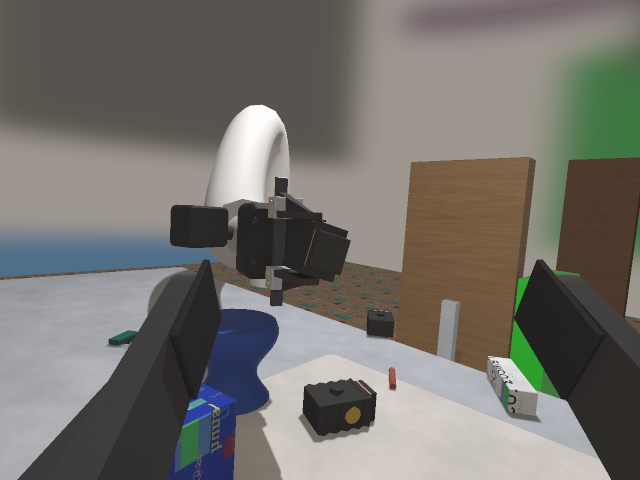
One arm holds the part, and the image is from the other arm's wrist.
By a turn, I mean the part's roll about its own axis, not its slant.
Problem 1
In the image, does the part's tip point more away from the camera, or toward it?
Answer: toward

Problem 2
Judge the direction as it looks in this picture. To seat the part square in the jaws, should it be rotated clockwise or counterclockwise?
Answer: counterclockwise
